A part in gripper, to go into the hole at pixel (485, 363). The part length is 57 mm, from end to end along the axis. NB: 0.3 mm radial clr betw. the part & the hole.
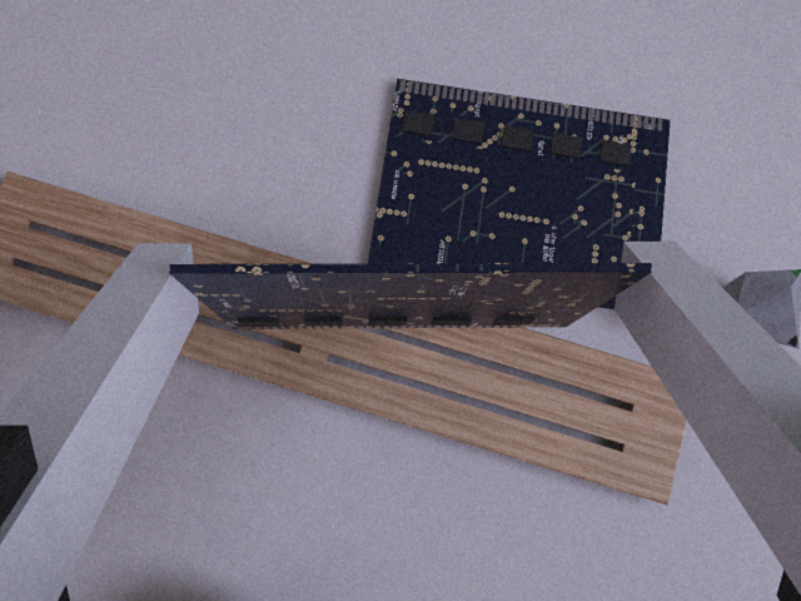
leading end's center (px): (400, 325)
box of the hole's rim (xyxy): [342, 316, 629, 410]
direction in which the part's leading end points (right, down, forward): [-0.04, 0.19, 0.98]
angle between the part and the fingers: 36°
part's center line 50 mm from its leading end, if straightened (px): (411, 275)
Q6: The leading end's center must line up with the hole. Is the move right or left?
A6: right
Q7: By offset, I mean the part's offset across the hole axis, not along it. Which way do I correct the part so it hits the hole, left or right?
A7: right
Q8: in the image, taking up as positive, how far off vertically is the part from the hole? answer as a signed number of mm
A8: +6.8 mm
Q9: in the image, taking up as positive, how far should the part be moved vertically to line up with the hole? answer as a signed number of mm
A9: -6.8 mm
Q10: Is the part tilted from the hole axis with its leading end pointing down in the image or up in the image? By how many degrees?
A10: up, 1°
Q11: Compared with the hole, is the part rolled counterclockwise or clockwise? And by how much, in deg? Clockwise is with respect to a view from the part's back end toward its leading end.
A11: counterclockwise, 17°
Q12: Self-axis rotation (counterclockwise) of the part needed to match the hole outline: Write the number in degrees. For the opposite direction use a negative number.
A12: -17
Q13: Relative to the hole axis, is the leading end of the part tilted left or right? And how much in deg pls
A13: 0°
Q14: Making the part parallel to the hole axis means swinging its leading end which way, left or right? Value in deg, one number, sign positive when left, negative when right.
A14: 0
